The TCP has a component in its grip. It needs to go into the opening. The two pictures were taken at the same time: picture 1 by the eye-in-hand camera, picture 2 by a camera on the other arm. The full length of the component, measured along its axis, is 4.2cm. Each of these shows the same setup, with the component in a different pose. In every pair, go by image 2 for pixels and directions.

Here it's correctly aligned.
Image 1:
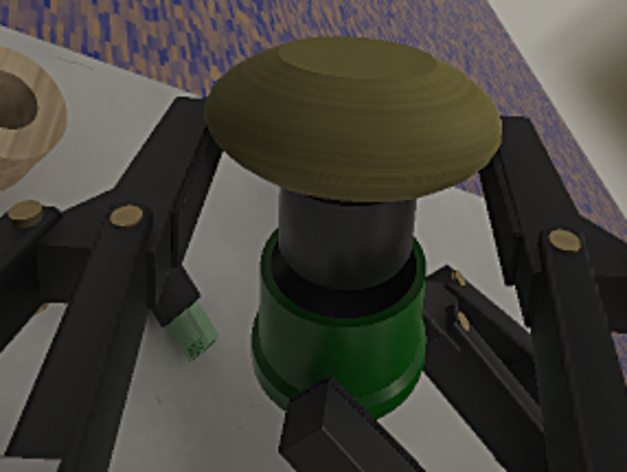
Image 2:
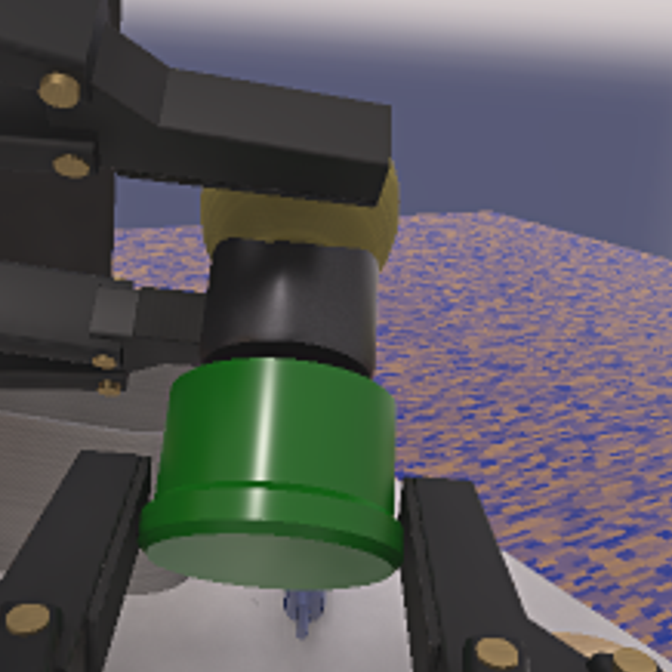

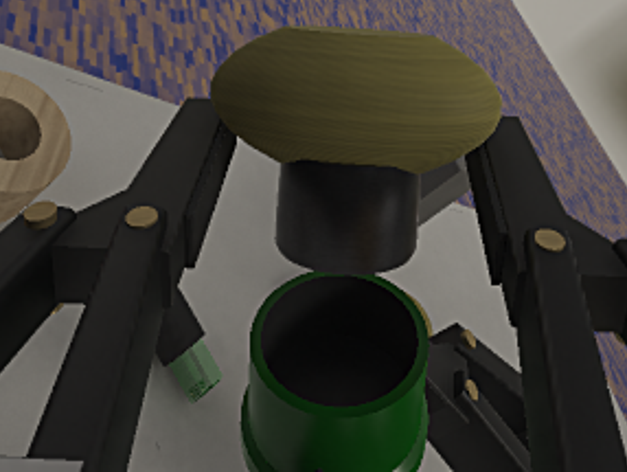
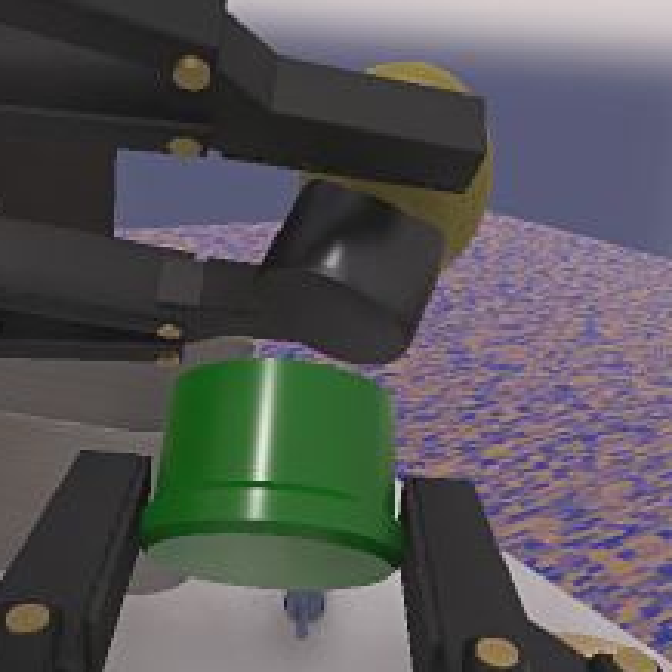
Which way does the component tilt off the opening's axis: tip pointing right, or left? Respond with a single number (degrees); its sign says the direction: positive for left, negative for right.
20
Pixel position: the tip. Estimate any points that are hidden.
x=328, y=319
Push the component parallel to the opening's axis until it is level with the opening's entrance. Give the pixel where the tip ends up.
x=322, y=408
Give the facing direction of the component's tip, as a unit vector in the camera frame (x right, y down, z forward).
[-0.39, 0.76, -0.51]
